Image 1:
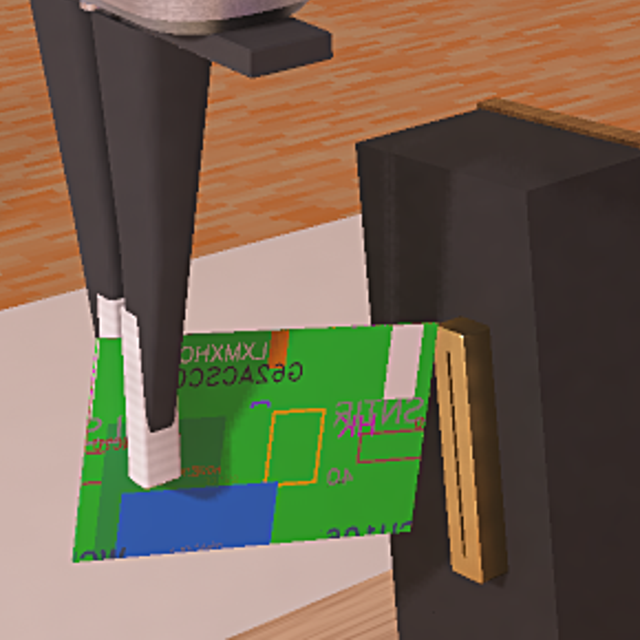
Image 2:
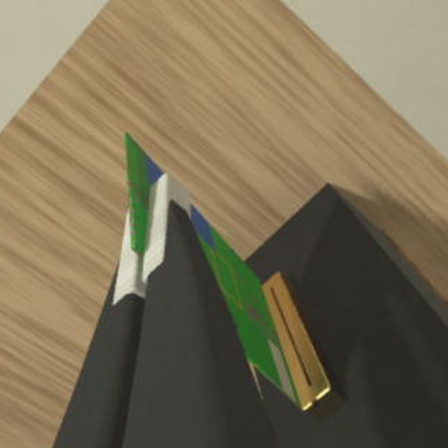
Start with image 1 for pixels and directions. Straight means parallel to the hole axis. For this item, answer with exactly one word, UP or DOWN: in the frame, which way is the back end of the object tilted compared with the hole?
UP

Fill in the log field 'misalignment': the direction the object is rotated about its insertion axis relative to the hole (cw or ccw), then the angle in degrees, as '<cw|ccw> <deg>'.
cw 6

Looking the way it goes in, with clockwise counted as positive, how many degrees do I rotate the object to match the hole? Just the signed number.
-6

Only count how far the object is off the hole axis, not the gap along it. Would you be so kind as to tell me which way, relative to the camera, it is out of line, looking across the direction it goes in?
Toward the camera

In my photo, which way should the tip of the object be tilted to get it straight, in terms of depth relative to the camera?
Away from the camera

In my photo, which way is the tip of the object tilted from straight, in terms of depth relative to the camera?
Toward the camera

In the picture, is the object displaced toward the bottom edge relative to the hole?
No

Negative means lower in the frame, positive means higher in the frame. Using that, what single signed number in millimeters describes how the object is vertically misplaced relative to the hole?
+9.2 mm

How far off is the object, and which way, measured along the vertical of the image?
9.2 mm toward the top
